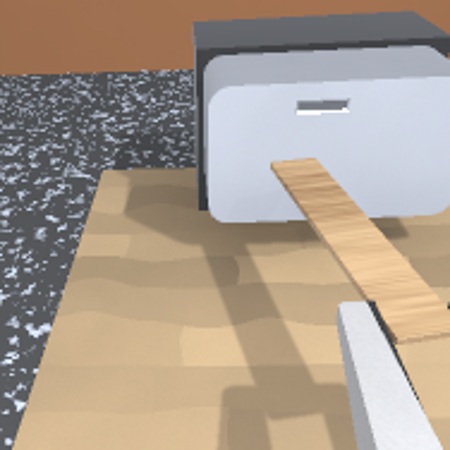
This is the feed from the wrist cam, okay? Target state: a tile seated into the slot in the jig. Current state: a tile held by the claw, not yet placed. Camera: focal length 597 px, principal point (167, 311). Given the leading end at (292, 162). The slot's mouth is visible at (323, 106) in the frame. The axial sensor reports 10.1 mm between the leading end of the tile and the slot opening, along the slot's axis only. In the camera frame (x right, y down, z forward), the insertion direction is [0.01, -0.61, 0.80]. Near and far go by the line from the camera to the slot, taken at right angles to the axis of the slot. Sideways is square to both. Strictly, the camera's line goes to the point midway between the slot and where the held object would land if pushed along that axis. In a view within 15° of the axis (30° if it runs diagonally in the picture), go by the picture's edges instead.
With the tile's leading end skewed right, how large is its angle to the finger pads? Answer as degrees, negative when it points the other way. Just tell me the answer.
-9
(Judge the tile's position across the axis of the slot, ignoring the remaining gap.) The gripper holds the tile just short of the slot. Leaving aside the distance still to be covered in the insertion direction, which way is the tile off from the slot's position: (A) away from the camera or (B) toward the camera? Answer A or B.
A
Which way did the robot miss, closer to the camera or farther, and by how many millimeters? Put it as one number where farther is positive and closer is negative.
+8.4 mm
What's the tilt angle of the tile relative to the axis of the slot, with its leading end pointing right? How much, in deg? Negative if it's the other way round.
-8
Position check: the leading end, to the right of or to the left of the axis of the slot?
Left
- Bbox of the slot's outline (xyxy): [297, 100, 348, 112]
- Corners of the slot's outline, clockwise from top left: (298, 102), (348, 100), (347, 109), (297, 112)
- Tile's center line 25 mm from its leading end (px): (317, 194)
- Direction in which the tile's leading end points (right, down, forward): [-0.15, -0.59, 0.79]
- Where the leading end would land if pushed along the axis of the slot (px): (287, 151)
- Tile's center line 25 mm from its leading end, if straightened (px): (304, 194)
